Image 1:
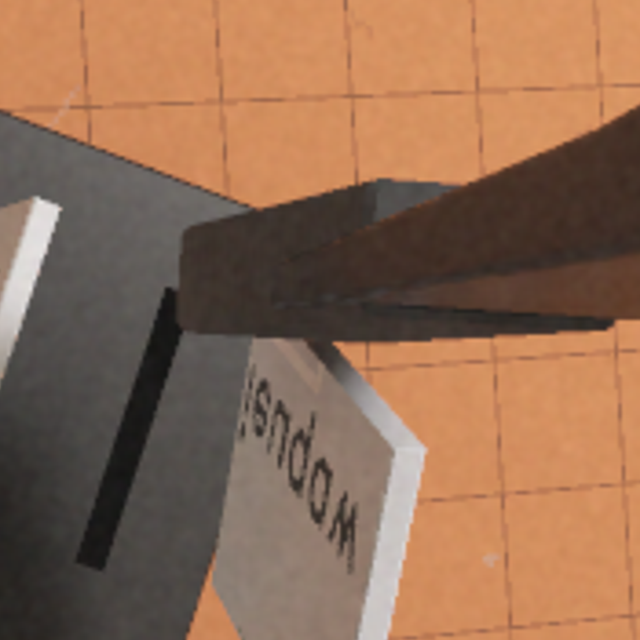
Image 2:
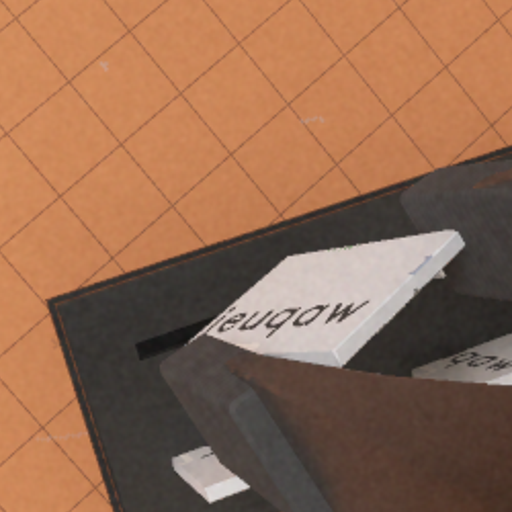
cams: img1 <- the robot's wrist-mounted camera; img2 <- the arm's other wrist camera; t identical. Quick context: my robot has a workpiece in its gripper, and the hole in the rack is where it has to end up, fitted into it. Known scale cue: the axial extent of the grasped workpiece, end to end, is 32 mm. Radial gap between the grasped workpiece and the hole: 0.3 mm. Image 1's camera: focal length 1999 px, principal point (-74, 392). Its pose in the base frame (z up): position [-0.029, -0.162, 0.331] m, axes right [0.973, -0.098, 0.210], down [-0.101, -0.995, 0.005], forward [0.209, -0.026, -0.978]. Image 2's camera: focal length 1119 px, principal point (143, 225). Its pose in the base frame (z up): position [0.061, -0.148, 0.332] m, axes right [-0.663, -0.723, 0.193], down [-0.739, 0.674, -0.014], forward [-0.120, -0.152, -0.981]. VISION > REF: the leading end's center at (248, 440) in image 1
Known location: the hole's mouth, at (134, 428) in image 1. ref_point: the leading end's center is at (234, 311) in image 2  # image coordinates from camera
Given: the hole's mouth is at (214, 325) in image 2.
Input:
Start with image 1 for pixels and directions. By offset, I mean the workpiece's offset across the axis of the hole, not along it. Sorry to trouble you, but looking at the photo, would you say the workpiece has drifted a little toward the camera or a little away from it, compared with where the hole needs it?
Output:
away
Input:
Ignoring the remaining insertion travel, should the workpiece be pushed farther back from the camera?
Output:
No.
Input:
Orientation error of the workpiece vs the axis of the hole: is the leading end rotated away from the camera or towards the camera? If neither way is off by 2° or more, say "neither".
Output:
Away
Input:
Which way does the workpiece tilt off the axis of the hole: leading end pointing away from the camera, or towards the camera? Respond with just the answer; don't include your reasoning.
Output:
Away
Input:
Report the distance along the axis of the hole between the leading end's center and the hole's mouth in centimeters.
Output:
1.7 cm
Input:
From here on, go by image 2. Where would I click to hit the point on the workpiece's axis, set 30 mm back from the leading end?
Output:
(391, 295)
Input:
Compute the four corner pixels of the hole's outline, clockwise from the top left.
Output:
(134, 343), (287, 291), (292, 308), (140, 361)
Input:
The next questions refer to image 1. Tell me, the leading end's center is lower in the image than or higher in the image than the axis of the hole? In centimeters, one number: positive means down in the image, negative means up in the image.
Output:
0.0
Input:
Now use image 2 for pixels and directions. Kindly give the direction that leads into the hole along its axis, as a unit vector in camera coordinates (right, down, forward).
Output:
[-0.19, 0.01, 0.98]
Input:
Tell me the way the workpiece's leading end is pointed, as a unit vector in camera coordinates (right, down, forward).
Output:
[-0.51, 0.13, 0.85]
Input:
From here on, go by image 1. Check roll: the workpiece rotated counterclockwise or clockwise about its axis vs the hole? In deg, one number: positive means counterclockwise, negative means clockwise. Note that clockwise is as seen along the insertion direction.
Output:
15.9
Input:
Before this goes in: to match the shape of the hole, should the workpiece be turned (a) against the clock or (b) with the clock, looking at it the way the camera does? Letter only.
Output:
b
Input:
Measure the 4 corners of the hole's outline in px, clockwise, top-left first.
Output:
(166, 286), (194, 296), (103, 572), (74, 562)
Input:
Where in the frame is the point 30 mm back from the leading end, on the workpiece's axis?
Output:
(363, 615)
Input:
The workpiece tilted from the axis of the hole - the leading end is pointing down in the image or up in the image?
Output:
Up
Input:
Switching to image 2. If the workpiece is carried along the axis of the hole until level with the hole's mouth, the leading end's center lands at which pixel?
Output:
(203, 304)
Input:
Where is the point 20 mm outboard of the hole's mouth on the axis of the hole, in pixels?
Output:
(253, 337)
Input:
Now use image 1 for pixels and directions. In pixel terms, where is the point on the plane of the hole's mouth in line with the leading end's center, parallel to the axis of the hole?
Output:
(174, 434)
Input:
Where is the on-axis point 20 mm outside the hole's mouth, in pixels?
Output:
(219, 434)
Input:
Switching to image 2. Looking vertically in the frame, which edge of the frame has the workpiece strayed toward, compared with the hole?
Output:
The top edge
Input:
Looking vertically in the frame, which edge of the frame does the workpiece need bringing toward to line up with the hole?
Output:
The bottom edge
